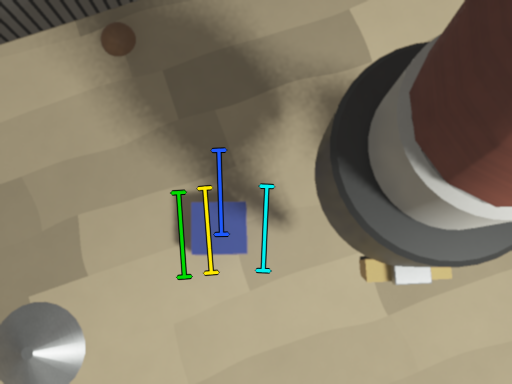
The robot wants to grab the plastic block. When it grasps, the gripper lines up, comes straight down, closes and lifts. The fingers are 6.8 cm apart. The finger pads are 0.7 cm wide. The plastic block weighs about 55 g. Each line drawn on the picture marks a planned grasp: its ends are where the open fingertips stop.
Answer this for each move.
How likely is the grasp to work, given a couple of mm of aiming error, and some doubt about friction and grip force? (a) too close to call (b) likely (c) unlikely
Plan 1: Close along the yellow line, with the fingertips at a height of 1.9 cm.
b
